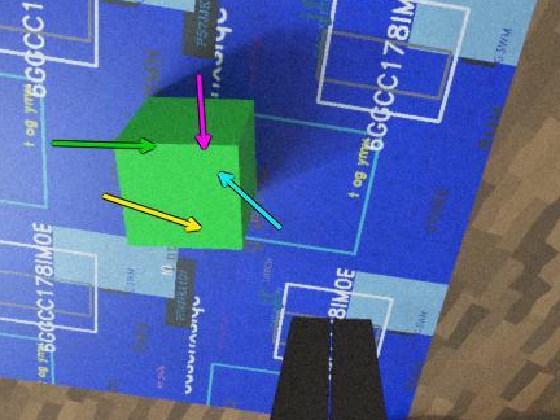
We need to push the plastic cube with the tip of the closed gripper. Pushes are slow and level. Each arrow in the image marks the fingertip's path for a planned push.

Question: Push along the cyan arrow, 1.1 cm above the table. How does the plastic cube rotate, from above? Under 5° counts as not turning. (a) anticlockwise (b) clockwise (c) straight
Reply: c
